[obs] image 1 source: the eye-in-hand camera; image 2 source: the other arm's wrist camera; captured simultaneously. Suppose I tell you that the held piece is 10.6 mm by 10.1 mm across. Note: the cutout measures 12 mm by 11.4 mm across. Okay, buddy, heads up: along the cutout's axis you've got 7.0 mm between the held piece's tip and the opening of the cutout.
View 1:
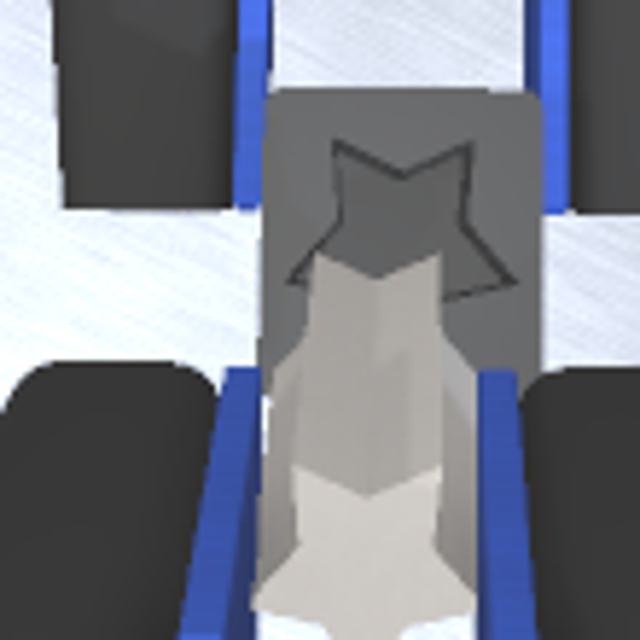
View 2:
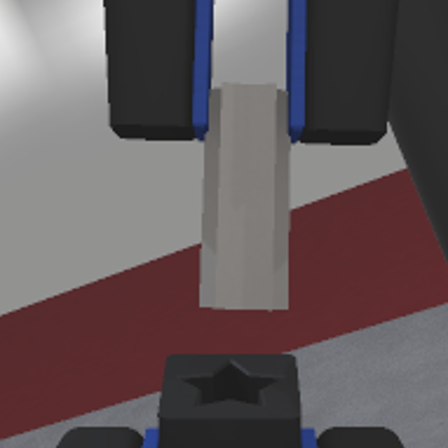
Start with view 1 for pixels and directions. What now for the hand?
Tilt the held piece's rear end 20° up in the image, pivoting on its tip. Shift the held piece 0.002 m right and 0.005 m up in the image. Then guide it straight in.
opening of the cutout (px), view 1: (402, 242)
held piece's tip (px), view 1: (375, 339)
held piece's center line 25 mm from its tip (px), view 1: (366, 556)
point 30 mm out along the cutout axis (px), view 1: (417, 227)
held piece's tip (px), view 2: (243, 308)
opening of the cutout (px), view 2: (230, 384)
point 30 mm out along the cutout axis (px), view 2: (230, 128)
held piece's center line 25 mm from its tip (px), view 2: (248, 98)
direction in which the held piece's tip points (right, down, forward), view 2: [-0.02, 0.97, -0.25]
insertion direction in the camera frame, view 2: [0.00, 1.00, 0.10]
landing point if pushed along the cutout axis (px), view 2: (243, 365)
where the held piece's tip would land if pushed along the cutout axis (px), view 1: (373, 338)
